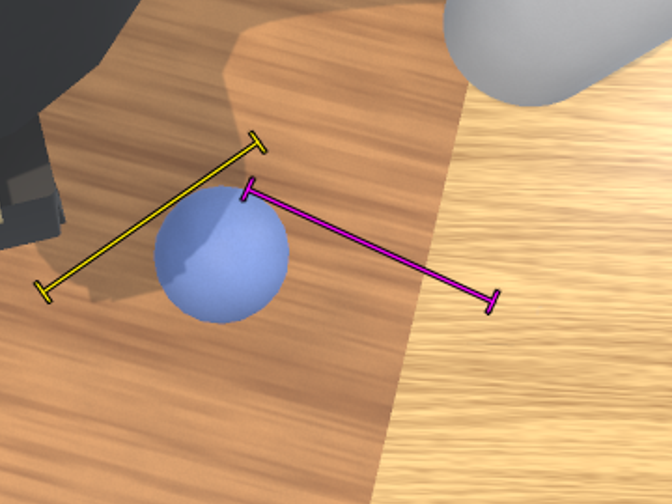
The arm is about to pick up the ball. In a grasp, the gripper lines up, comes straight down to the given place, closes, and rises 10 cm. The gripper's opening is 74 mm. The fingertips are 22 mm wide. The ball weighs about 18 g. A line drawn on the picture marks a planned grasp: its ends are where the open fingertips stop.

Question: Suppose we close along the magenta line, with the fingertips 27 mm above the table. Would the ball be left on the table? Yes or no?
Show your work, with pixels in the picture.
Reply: Open fingertips: [247, 189] and [492, 301]
Way in: a finger hits the ball at [234, 209].
Answer: Yes
